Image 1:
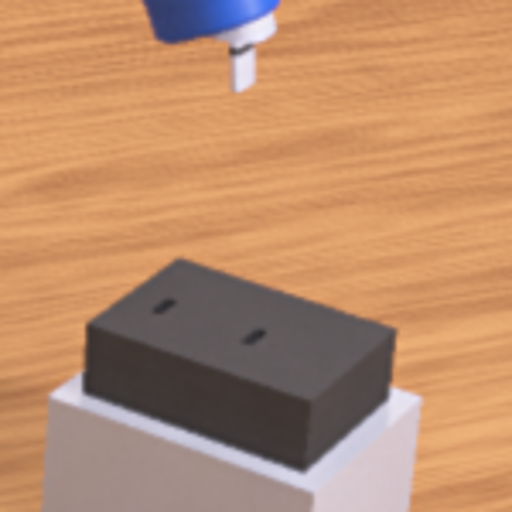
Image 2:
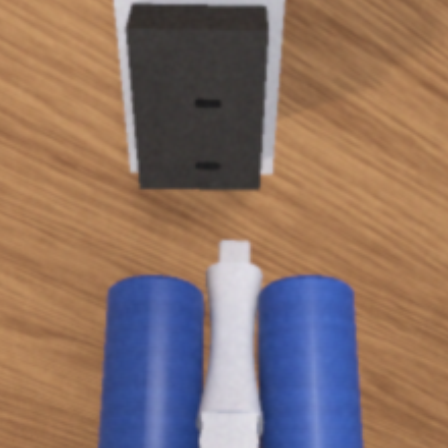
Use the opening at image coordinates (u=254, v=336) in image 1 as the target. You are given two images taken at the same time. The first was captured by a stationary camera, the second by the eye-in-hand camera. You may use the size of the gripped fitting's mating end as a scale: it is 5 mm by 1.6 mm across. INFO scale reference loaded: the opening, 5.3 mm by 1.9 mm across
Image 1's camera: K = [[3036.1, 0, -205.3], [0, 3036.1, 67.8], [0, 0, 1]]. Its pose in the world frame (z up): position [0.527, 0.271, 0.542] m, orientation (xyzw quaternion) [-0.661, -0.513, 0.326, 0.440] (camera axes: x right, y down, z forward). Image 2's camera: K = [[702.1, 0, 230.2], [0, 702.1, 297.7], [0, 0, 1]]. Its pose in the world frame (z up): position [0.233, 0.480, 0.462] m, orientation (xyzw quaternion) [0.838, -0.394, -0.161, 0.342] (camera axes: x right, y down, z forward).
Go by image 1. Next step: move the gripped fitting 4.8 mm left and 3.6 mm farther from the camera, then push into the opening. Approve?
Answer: No. That move goes the wrong way. Tilt the gripped fitting's rear end 5 degrees right and 4 degrees closer to the camera, pivoting on its tip. Move the gripped fitting 4.8 mm right and 3.6 mm farther from the camera. Then guide it straight in.
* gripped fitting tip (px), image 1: [241, 86]
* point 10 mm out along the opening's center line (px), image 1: [259, 274]
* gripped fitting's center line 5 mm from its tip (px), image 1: [241, 51]
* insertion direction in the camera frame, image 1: [-0.02, 0.92, 0.40]
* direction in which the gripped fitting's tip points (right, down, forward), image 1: [0.05, 0.94, 0.32]
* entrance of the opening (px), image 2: [207, 103]
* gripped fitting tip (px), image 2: [234, 244]
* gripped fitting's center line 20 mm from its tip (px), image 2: [232, 344]
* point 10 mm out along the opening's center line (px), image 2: [206, 130]
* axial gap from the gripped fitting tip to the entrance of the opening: 40.3 mm
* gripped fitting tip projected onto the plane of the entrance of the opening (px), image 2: [233, 116]
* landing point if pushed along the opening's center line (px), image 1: [219, 345]
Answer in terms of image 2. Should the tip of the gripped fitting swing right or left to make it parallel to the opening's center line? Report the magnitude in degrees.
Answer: 1 degree left
